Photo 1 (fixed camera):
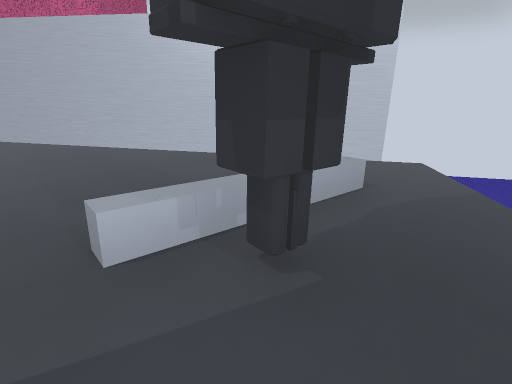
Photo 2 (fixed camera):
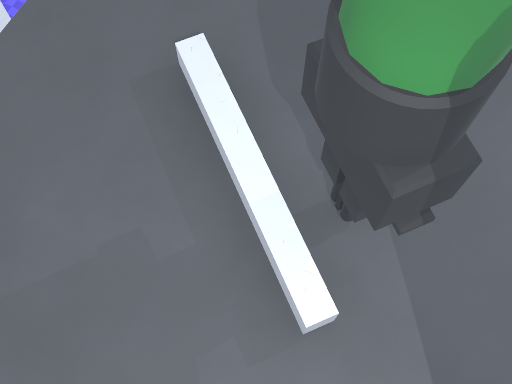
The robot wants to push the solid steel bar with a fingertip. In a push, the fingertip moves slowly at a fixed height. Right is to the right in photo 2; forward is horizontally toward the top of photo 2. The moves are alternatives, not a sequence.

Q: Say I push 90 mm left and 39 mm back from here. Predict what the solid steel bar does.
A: It slides, and turns clockwise by about 30° (seen from above).

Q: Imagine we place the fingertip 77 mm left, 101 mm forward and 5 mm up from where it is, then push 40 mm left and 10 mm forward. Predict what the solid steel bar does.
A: It slides, and turns counterclockwise by about 10° (seen from above).

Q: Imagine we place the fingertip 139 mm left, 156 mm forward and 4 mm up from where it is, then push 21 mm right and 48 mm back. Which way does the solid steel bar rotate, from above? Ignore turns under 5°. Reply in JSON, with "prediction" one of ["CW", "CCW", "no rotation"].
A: {"prediction": "no rotation"}

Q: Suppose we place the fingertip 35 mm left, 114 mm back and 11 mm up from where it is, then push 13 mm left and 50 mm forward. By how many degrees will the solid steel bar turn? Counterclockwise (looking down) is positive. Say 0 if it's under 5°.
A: 0

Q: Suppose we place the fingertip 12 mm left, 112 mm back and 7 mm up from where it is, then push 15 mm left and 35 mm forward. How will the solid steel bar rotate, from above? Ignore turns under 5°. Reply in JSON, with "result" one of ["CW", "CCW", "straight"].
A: {"result": "straight"}

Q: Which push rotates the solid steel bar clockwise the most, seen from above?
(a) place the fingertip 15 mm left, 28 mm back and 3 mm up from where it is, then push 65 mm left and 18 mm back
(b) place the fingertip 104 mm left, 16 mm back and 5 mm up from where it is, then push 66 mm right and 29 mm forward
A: (a)

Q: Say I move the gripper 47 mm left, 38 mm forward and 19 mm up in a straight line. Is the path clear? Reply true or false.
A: true
